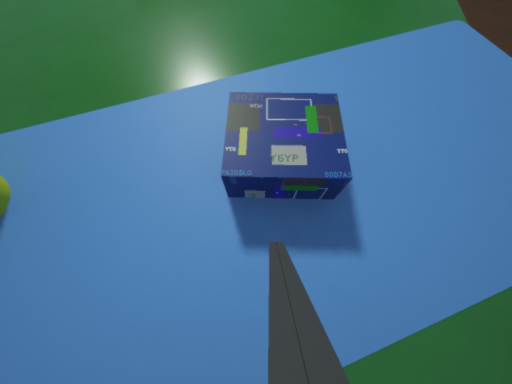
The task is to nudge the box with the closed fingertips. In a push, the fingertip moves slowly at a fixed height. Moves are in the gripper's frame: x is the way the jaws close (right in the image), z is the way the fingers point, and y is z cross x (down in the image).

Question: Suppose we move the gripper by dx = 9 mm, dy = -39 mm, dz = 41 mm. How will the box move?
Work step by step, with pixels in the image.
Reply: The push goes from (275, 249) to (282, 153).
In the image, it goes mostly up.
The center of mass is at (281, 146). Projected to the push's height, it's at (282, 140).
The push's line passes through the center of mass.
Pushing up, through the center of mass, slides it with almost no turn.
Answer: It slides along with almost no turn.

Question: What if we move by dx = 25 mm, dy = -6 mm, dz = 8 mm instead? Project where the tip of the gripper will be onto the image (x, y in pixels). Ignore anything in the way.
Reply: (321, 228)

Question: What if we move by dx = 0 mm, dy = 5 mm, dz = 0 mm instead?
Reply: (275, 257)

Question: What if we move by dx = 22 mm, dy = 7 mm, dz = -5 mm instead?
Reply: (322, 266)

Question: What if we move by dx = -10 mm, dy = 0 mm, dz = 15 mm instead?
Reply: (254, 233)

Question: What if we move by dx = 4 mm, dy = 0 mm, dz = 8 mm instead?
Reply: (282, 239)
